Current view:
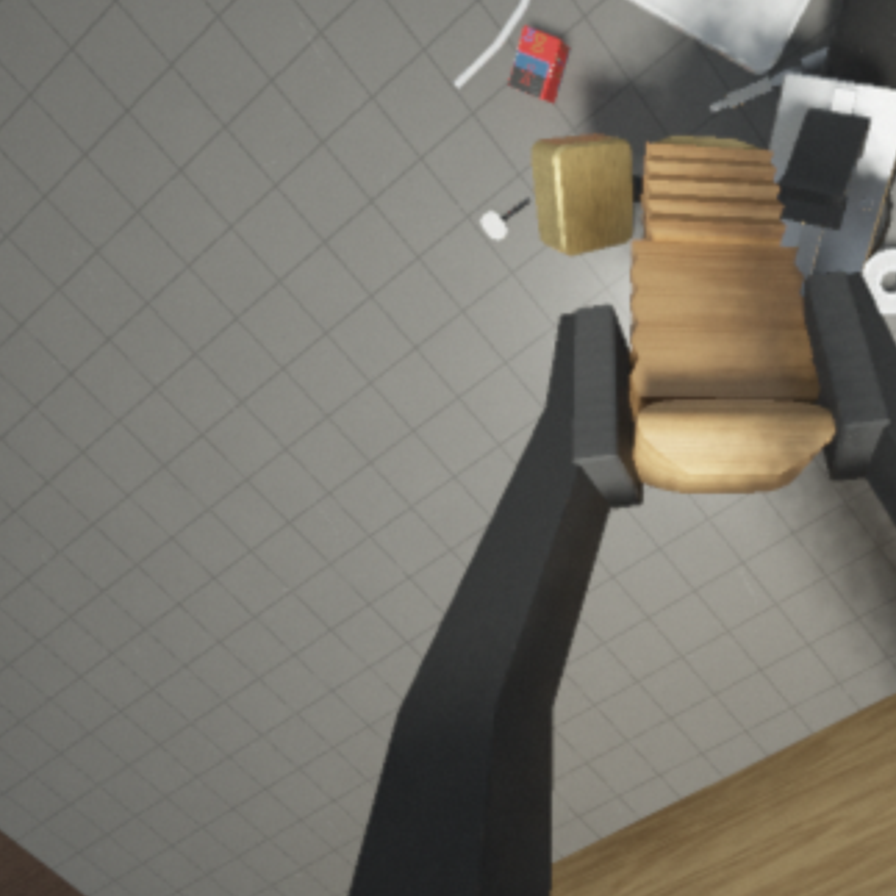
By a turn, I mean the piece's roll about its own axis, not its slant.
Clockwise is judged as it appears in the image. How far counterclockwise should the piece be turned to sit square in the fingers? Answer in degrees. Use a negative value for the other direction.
13
